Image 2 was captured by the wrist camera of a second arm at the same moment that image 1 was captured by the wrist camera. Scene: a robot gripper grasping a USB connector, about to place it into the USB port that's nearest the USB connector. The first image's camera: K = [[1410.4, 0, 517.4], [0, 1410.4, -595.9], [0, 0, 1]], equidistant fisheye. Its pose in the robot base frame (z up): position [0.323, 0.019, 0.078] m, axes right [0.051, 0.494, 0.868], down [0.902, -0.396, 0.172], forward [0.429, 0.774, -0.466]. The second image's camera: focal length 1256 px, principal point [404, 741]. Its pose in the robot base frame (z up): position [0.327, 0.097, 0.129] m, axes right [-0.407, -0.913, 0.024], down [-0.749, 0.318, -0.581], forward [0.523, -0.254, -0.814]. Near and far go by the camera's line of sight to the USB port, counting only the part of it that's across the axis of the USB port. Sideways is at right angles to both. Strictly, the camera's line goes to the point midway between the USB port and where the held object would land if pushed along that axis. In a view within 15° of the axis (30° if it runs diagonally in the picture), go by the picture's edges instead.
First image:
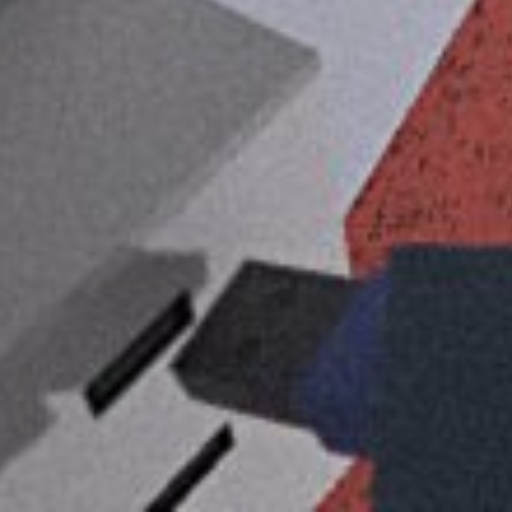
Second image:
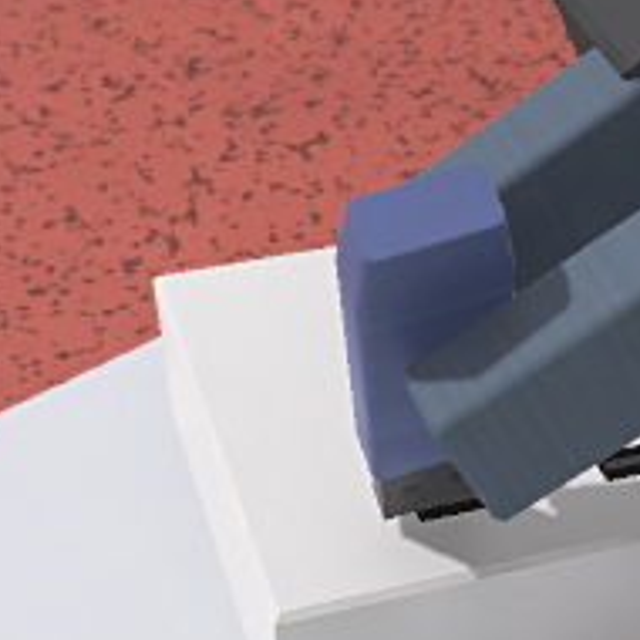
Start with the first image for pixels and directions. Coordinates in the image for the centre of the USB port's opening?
[141, 354]

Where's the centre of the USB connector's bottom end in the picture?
[217, 327]

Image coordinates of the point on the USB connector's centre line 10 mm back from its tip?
[326, 352]

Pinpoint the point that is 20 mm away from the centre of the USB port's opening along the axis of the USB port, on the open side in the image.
[361, 484]

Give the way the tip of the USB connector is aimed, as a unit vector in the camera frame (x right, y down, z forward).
[-0.89, 0.17, 0.42]

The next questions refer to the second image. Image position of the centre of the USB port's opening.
[463, 497]

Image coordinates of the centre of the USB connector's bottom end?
[428, 489]

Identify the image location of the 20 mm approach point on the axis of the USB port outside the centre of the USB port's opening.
[475, 356]

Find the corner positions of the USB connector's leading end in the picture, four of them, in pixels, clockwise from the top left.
[372, 487], [471, 457], [484, 490], [384, 521]

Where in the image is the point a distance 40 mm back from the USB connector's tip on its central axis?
[425, 266]

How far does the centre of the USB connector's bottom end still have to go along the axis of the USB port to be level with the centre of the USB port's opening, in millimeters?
3.7 mm

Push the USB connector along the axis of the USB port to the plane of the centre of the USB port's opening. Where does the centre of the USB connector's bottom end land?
[427, 512]

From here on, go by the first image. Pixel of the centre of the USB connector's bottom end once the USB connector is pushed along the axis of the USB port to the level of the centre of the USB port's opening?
[179, 305]

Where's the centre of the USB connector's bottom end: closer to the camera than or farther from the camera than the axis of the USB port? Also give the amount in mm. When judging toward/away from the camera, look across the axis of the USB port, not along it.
farther, 0.6 mm

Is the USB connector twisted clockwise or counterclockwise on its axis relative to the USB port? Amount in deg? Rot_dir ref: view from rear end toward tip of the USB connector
0.0°

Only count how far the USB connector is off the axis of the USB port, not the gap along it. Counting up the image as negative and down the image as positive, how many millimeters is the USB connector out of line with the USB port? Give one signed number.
-5.1 mm

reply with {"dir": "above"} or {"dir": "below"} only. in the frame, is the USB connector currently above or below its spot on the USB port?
{"dir": "above"}

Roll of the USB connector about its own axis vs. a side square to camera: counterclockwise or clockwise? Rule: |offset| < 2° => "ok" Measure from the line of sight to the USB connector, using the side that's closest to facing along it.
clockwise

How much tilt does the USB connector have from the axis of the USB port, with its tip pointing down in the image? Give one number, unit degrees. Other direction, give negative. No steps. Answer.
14.4

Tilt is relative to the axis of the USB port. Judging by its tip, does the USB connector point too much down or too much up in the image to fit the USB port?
down

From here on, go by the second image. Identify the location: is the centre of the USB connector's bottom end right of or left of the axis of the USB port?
left

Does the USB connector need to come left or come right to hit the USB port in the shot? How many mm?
Right, 4.1 mm
